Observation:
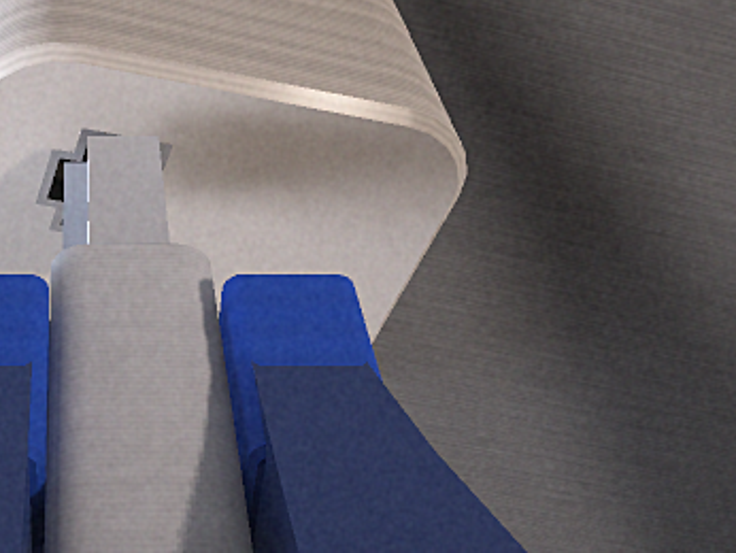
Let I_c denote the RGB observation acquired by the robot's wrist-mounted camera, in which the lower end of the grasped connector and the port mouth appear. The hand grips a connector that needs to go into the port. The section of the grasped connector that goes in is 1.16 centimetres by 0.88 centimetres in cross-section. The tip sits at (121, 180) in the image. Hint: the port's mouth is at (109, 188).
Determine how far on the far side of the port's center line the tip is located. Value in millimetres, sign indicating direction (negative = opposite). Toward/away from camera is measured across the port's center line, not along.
-5
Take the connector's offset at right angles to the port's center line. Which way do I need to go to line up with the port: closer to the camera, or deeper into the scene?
Deeper into the scene.
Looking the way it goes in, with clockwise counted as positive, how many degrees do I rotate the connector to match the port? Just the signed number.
+14
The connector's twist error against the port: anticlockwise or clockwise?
The twist error is anticlockwise.
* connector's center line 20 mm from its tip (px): (131, 363)
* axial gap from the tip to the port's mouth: 4 mm
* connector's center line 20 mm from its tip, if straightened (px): (131, 363)
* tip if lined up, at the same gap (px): (110, 215)
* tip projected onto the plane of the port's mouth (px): (119, 154)
